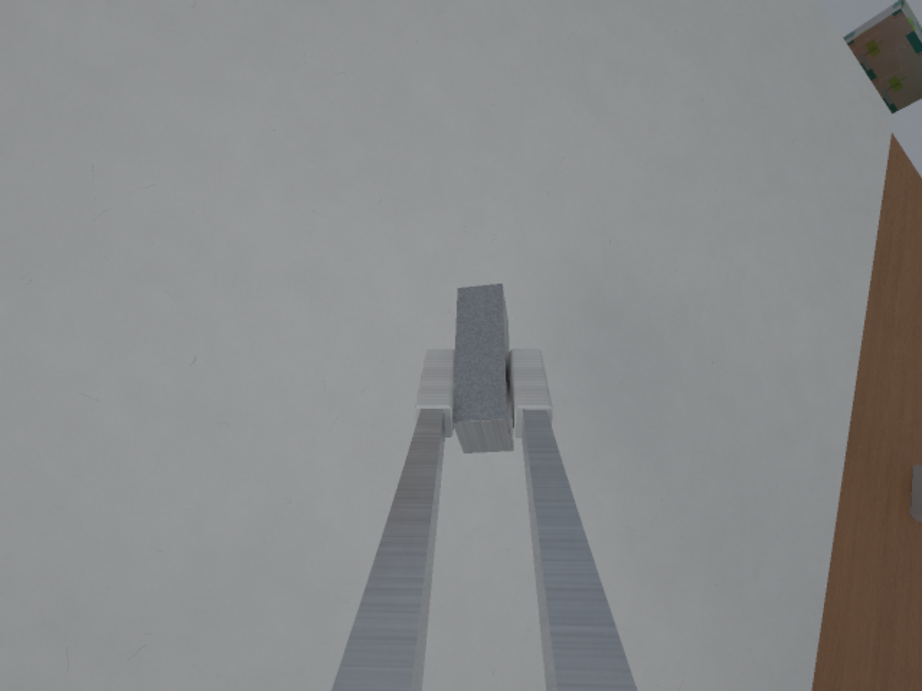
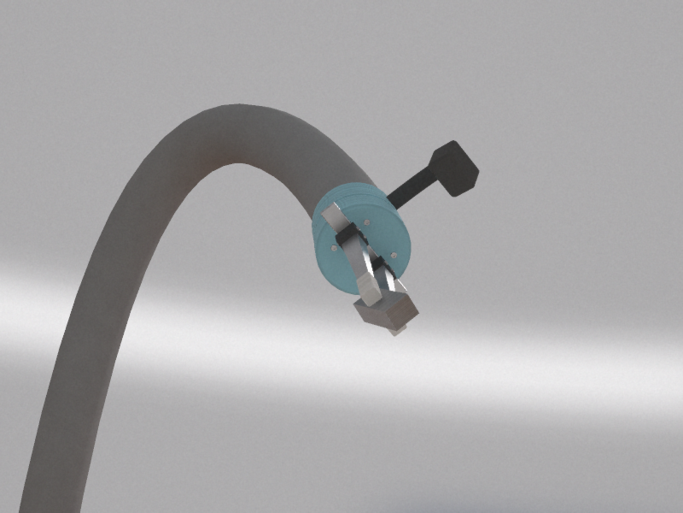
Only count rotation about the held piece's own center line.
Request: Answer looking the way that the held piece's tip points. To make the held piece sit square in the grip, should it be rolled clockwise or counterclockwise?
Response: Clockwise
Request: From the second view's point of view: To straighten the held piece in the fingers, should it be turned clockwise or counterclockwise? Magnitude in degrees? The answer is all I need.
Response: 7.8° counterclockwise
